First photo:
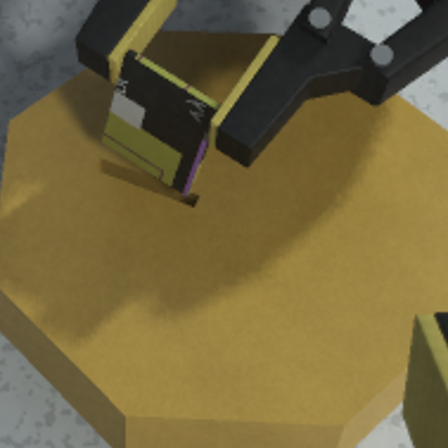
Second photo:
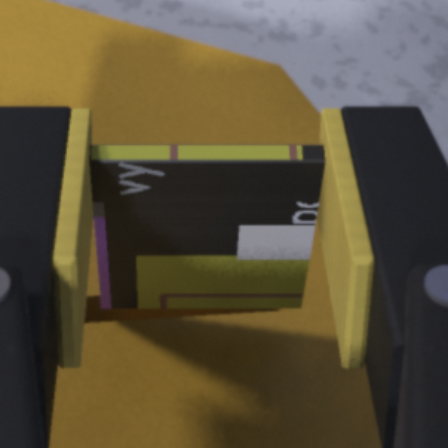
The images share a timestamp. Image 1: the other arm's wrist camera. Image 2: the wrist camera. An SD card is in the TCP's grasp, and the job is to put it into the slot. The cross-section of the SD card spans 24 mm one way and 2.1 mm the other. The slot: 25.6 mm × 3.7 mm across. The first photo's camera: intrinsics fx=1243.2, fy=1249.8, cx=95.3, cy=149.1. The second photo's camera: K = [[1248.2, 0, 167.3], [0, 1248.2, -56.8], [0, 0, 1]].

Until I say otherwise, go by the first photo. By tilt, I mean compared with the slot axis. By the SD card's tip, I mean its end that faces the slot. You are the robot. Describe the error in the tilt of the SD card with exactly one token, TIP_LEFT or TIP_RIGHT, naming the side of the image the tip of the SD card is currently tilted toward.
TIP_LEFT
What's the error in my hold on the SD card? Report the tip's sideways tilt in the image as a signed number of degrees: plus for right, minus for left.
-9.6°
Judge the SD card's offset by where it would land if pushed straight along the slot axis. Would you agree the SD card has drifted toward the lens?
No
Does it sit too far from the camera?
Yes.
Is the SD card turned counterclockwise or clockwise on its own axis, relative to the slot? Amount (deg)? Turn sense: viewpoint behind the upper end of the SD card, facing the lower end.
clockwise, 8.6°
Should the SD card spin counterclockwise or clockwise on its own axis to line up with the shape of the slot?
counterclockwise
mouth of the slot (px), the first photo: (146, 182)
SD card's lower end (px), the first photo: (146, 166)
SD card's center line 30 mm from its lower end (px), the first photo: (172, 85)
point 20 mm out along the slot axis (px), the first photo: (148, 129)
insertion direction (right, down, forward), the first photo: [0.01, 0.61, 0.79]
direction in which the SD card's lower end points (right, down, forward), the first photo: [-0.15, 0.59, 0.79]
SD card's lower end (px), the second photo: (201, 301)
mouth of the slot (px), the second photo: (186, 303)
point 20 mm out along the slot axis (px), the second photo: (213, 207)
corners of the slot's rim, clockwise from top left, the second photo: (81, 296), (282, 284), (288, 310), (84, 323)
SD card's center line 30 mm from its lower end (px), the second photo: (206, 163)
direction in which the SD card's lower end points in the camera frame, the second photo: [0.00, 0.68, 0.73]
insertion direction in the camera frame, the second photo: [-0.15, 0.73, 0.67]
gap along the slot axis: 3 mm
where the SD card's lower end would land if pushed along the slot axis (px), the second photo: (196, 315)
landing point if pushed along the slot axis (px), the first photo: (145, 175)
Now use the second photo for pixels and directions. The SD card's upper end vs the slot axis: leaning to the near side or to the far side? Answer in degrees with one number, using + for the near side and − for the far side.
6.7
